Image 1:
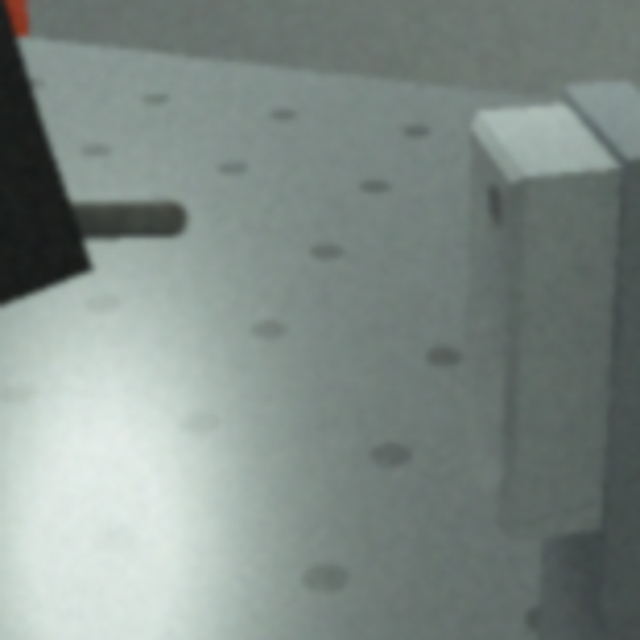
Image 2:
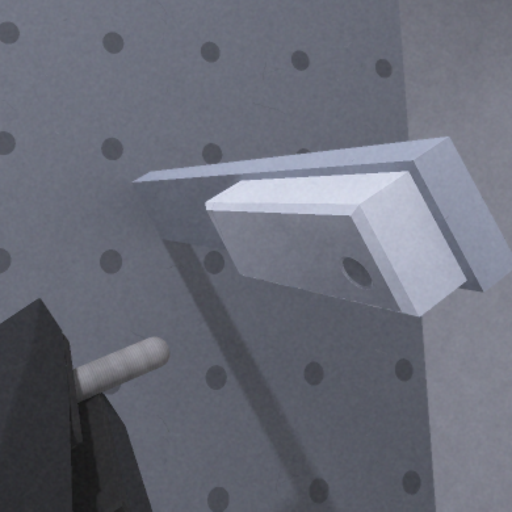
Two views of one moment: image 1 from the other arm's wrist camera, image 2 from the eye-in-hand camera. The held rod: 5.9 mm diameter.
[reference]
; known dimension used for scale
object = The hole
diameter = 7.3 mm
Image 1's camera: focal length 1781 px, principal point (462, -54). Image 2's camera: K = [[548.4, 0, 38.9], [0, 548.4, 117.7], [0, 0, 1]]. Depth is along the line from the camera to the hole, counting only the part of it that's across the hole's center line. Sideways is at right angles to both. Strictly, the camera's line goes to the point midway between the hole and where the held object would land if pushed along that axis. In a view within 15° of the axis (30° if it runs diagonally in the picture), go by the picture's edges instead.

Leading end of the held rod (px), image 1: (187, 218)
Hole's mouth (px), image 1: (494, 208)
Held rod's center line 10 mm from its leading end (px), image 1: (122, 219)
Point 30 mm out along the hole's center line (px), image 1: (306, 226)
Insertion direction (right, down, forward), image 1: [0.96, -0.05, 0.26]
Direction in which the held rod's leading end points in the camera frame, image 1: [1.00, -0.01, 0.09]
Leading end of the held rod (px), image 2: (167, 346)
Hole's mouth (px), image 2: (355, 273)
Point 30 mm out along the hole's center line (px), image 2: (254, 344)
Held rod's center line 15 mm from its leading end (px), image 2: (102, 374)
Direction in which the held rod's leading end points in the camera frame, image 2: [0.93, -0.27, 0.24]
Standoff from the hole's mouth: 0.0470 m
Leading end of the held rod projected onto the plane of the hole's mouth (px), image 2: (331, 236)
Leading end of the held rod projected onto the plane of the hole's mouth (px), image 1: (478, 191)
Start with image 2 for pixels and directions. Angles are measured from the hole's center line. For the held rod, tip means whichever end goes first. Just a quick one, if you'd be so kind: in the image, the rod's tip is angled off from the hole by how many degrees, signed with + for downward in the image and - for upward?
+9.4°
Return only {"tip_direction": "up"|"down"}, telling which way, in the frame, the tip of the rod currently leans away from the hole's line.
{"tip_direction": "down"}
